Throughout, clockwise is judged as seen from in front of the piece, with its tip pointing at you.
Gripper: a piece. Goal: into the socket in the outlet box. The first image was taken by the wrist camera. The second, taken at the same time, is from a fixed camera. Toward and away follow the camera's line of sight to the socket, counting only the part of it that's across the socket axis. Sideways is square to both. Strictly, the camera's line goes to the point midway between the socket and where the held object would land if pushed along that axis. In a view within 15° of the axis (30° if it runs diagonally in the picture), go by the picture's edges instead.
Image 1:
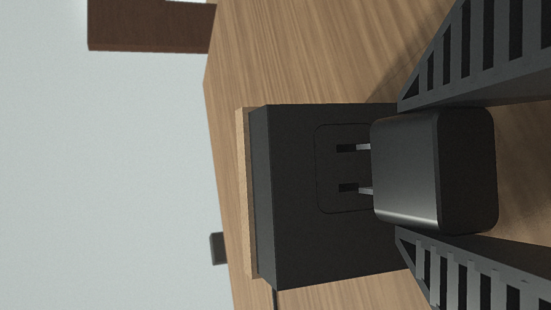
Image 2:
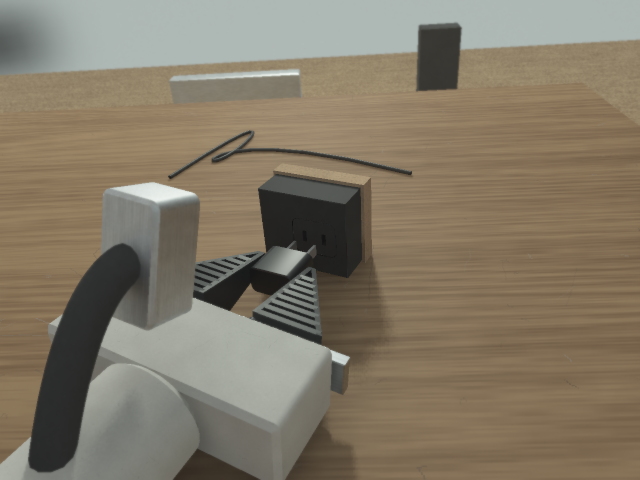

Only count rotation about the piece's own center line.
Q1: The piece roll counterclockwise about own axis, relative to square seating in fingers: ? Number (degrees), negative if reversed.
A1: -5.0
